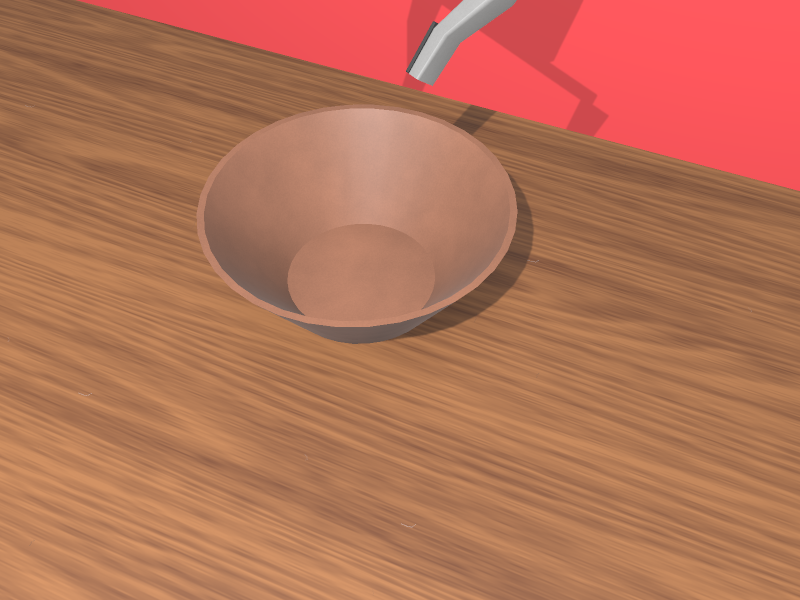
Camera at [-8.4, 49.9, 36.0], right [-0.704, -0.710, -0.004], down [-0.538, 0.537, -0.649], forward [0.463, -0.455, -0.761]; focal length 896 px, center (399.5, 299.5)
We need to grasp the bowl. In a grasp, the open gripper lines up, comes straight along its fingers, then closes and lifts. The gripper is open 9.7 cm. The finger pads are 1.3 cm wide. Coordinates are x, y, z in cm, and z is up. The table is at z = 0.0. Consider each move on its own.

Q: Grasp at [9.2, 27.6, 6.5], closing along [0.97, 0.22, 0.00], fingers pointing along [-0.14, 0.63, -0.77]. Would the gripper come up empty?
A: Yes

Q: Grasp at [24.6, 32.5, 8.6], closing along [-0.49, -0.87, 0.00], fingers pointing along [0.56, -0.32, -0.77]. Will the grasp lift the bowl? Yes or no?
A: No
